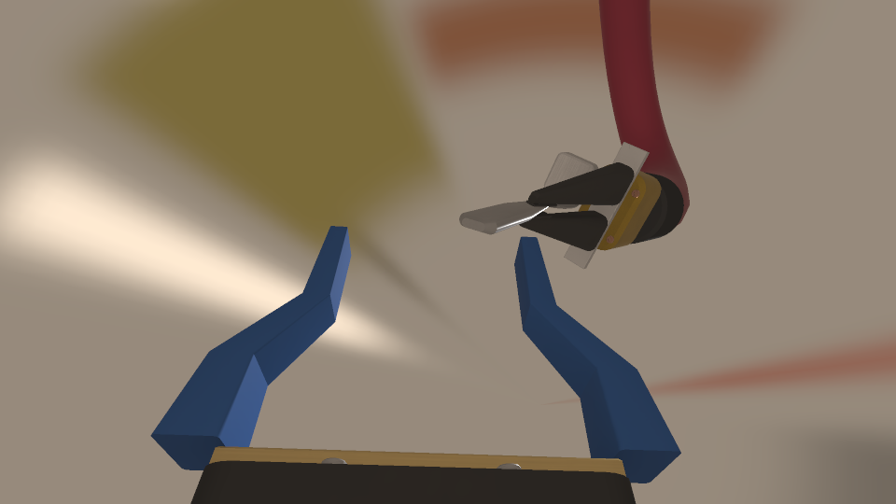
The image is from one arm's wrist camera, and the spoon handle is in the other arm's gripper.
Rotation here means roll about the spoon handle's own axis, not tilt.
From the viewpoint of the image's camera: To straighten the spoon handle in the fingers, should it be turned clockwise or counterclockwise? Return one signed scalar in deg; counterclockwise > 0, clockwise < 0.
-12

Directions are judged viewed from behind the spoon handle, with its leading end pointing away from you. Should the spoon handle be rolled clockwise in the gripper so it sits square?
no

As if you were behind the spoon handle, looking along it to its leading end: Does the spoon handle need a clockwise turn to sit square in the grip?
no
